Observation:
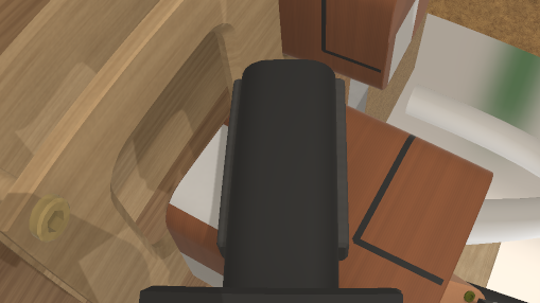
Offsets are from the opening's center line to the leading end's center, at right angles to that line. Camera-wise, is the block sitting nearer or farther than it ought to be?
farther
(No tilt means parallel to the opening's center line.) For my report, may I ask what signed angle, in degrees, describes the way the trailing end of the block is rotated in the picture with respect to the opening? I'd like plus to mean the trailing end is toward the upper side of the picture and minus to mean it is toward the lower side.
-2.7°
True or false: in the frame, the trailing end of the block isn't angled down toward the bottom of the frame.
False
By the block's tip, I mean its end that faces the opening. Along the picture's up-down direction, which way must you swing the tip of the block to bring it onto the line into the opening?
Downward
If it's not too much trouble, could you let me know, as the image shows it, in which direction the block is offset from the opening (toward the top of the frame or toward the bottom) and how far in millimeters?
Toward the bottom of the frame, 2.6 mm
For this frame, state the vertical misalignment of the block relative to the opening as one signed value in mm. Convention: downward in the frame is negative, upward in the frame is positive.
-2.6 mm
